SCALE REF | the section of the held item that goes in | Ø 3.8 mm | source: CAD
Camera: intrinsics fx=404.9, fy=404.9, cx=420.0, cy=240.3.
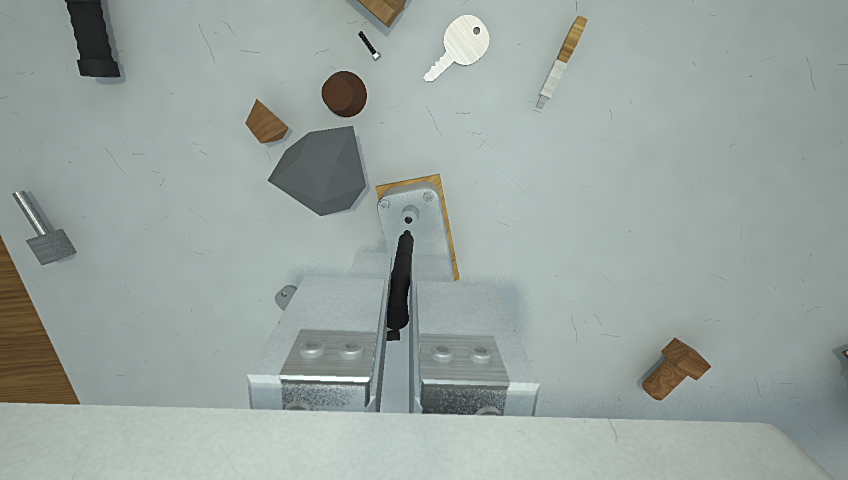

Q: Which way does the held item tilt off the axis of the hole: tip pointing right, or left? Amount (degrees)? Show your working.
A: Tip at (407, 233)
50 mm back along its center line: (401, 271)
If it were straight, that would be at (395, 271)
The difference has a component of 6.1 px right
At about 2.46 px/mm, that's 6.1 / 2.46 = 2.5 mm
Its back end leans asin(2.5 / 50) = 3° that way, so its tip points left
Final answer: Left, 3°

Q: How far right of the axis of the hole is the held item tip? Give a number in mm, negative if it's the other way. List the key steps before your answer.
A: Tip at (407, 233), hole at (408, 220)
Gap along the axis ≈ 17.1 mm
Pushed straight in, it lands at (410, 224)
Its miss has a component of 2.8 px right
Scale that way ≈ 1.78 px/mm
Offset = 2.8 / 1.78 = 1.6 mm
Final answer: 1.6
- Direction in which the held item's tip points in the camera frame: [0.01, -0.33, 0.94]
